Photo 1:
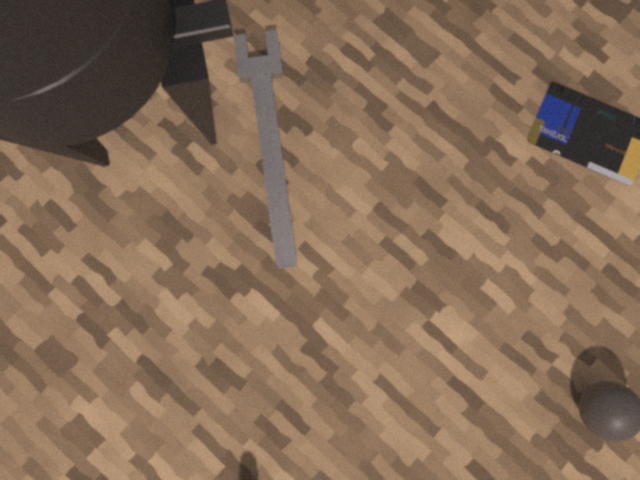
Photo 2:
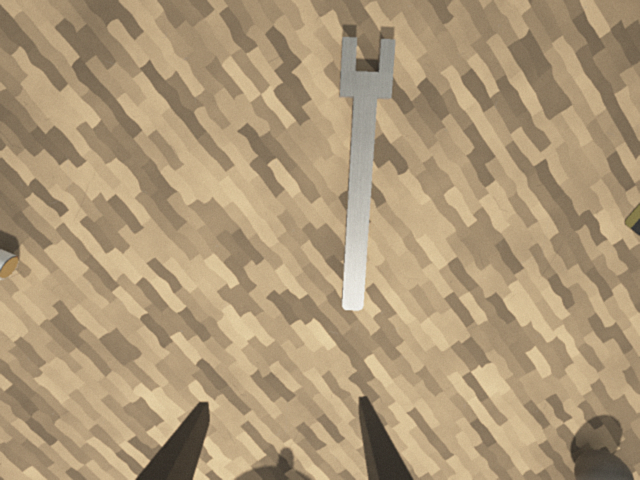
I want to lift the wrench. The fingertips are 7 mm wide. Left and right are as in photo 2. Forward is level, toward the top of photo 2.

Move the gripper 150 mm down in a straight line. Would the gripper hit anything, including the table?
No.
